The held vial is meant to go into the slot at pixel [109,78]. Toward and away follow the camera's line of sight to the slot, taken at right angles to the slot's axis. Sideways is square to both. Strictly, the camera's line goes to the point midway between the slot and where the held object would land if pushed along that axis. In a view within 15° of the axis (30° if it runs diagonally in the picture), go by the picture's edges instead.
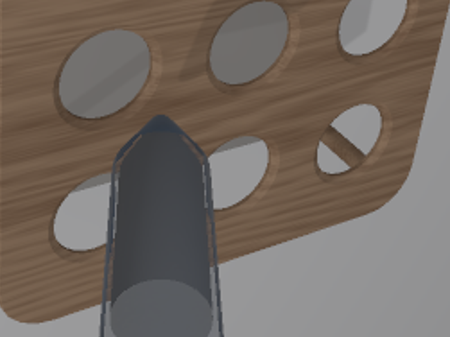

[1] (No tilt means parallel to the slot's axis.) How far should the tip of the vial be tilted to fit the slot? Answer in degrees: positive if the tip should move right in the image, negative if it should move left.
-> -22°

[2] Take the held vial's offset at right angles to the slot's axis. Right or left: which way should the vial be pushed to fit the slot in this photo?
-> It should be pushed to the left.

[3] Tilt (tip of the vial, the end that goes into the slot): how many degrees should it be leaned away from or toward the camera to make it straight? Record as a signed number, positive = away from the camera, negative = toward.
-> -20°

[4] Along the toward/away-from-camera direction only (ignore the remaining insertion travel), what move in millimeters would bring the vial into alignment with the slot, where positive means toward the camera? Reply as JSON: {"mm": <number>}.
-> {"mm": 11.5}

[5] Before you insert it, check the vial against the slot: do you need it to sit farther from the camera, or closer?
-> Closer
